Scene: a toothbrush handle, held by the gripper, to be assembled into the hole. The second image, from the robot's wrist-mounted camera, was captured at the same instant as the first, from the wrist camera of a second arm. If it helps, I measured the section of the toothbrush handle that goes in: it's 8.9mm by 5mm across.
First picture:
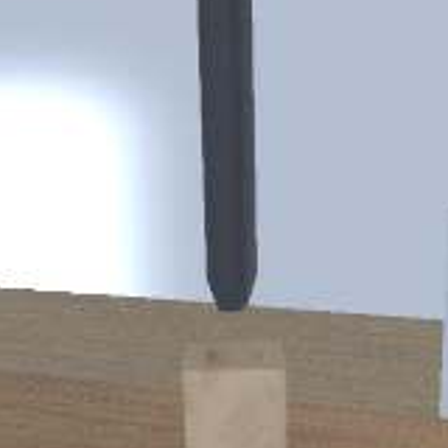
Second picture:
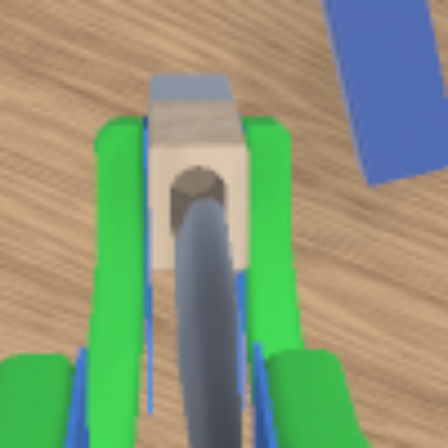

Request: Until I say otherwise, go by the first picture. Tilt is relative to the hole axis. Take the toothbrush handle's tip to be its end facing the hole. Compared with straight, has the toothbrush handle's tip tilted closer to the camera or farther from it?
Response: Farther from the camera.
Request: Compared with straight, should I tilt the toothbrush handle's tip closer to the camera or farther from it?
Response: Closer to the camera.
